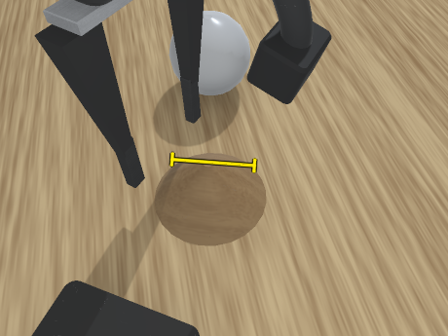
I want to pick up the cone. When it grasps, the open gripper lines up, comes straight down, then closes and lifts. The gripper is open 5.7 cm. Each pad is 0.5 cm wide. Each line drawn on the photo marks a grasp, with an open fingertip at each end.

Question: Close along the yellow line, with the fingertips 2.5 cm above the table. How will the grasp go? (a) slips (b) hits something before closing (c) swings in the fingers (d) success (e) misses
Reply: a
